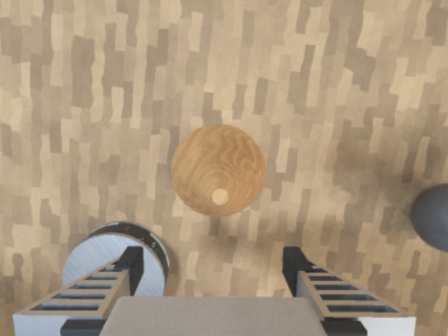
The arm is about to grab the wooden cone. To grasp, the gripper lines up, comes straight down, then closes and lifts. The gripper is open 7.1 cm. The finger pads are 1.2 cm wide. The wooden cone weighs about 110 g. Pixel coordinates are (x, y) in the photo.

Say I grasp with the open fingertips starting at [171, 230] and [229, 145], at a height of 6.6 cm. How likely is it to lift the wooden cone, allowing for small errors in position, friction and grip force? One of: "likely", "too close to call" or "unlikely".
too close to call
